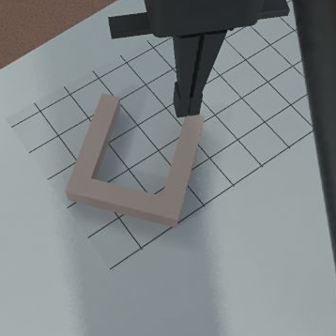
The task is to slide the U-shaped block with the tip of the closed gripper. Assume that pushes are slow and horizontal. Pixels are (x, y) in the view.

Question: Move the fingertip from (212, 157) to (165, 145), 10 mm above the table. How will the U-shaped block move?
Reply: It slides, and turns counterclockwise by about 20° (seen from above).

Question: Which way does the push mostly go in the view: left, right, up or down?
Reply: left
